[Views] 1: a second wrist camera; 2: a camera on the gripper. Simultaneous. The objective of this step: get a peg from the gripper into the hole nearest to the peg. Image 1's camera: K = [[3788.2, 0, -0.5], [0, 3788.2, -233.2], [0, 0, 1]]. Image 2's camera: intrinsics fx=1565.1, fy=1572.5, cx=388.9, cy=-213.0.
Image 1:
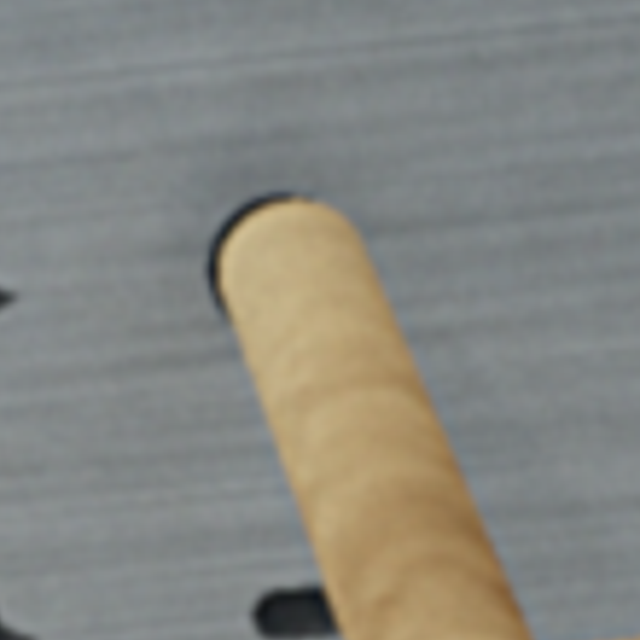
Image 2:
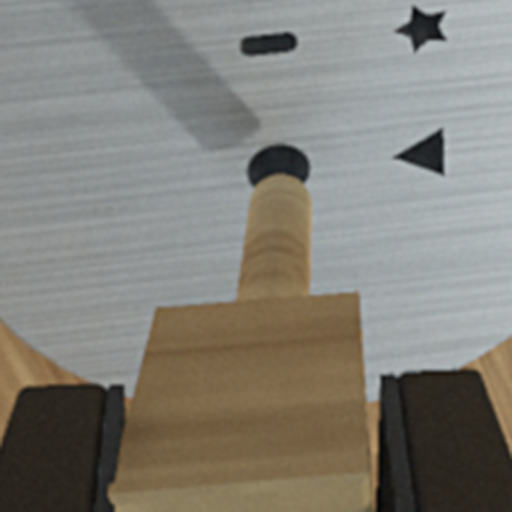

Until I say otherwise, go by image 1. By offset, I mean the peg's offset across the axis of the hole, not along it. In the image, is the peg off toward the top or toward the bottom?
Top
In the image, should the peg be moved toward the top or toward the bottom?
Bottom
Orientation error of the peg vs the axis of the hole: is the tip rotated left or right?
Left
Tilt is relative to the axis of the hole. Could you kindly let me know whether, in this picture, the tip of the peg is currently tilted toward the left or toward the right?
The tip is tilted toward the left.
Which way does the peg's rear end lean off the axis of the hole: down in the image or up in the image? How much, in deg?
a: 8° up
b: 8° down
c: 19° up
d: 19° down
d
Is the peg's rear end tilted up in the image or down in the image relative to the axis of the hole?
Down
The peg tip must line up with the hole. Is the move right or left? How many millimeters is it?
Left, 0.1 mm
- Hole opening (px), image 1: [282, 269]
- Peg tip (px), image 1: [292, 267]
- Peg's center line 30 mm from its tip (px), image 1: [432, 625]
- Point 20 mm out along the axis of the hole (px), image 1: [321, 344]
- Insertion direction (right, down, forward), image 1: [-0.01, -0.03, 1.00]
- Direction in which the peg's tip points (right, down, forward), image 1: [-0.12, -0.36, 0.93]
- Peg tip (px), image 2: [280, 206]
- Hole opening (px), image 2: [278, 170]
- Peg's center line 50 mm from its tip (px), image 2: [262, 431]
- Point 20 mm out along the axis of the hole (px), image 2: [291, 294]
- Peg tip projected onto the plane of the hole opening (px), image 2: [277, 176]
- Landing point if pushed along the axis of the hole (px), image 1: [283, 250]
